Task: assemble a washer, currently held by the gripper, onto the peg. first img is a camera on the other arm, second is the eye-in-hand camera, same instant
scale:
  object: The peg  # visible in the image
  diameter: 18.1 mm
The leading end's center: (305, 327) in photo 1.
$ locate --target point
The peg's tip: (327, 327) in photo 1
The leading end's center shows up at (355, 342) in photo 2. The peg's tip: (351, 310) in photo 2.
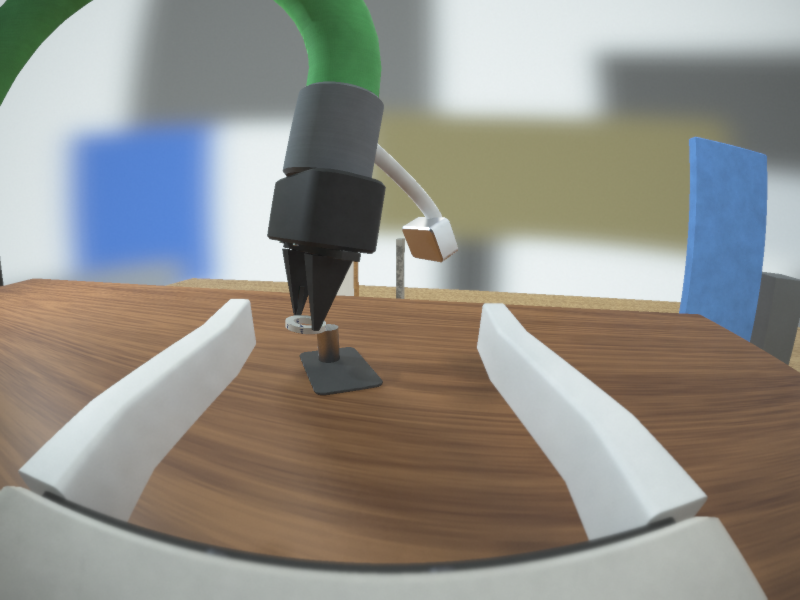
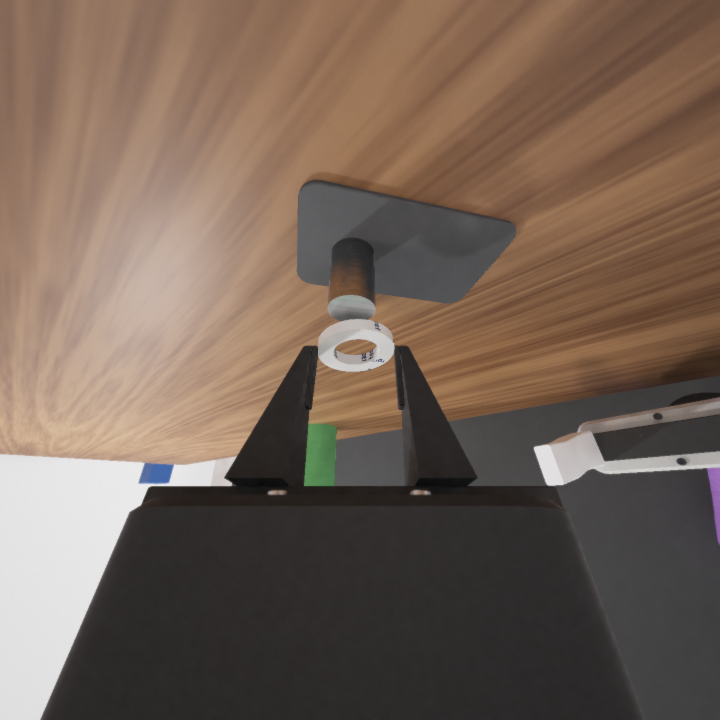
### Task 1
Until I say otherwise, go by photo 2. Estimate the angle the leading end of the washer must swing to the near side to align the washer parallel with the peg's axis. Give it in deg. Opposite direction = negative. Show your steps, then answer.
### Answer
If it were straight, the washer would be seen about 62° from end-on
It's seen about 55° from end-on
Its back end leans 62 - 55 = 7° to the near side, so its leading end points to the far side
Final answer: +7

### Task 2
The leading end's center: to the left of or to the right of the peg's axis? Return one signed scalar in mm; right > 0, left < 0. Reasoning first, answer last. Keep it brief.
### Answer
Leading end at (355, 342), peg at (351, 310)
Gap along the axis ≈ 3.4 mm
Pushed straight on, it lands at (355, 336)
Its miss has a component of 4.7 px right
Scale that way ≈ 2.46 px/mm
Offset = 4.7 / 2.46 = 1.9 mm
Final answer: +1.9

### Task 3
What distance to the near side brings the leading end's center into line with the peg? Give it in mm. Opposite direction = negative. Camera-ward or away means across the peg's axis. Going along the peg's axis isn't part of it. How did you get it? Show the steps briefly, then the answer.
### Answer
Photo 2: leading end at (355, 342), peg at (351, 310)
Photo 1: leading end at (305, 327), peg at (327, 327)
Let g be the gap along the axis, d the offset away from photo 2's camera, and s the offset to the right in photo 2
s ≈ 1.9 mm
In photo 2 it looks 13.9 mm out along the axis: 0.82 g + 0.57 d - 0.01 s = 13.9
In photo 1 it looks -17.6 mm across the axis (right is positive): -0.93 d + 0.37 s = -17.6
Solving: g = 3.3 mm, d = 19.7 mm
Final answer: +19.7

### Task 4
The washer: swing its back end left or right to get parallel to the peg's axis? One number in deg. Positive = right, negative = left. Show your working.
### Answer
Leading end at (355, 342)
10 mm back along its center line: (357, 362)
If it were straight, that would be at (355, 363)
The difference has a component of 1.7 px right
At about 2.41 px/mm, that's 1.7 / 2.41 = 0.7 mm
Its back end leans asin(0.7 / 10) = 4° that way, so its leading end points left
Final answer: -4
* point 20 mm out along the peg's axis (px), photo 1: (326, 303)
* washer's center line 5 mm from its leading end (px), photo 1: (305, 321)
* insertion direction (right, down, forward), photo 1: [-0.01, 0.98, 0.22]
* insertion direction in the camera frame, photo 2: [0.00, -0.90, 0.44]
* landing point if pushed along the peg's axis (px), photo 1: (305, 331)

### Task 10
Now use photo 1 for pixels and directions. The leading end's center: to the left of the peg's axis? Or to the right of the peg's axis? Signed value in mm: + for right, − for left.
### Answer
-17.8
